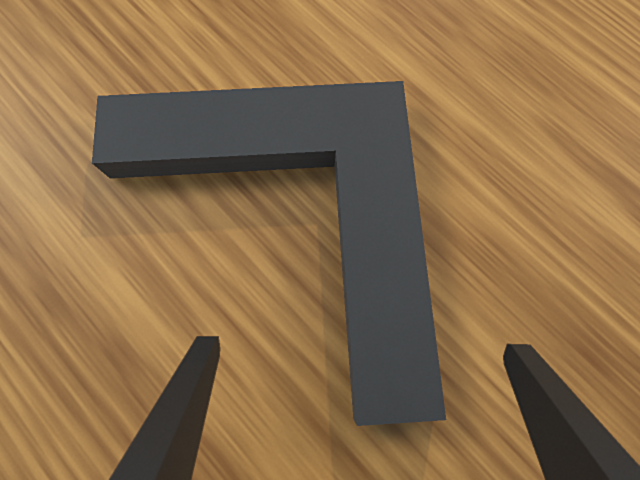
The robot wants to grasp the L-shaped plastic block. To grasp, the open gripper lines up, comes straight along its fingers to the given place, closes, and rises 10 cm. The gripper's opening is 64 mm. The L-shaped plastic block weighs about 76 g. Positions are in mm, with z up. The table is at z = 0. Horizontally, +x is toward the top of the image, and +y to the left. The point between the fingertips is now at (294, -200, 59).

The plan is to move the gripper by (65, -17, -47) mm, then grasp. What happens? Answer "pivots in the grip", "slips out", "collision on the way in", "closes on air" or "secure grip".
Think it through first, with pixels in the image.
Open fingertips: (303, 166) and (475, 170)
Their height above the table: 12 mm
Way in: clear.
The fingers overlap it by 5 mm from their tips.
Width at the pads: 28 mm
Once gripped, the pads press on it about 5° from head-on.
Weight: about 76 g
Center of mass: (309, 192)
The pads can hold that.
Answer: secure grip

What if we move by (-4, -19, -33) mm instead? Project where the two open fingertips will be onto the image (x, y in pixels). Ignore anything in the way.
(307, 359) and (522, 365)

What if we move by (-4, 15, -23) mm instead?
(184, 358) and (416, 364)
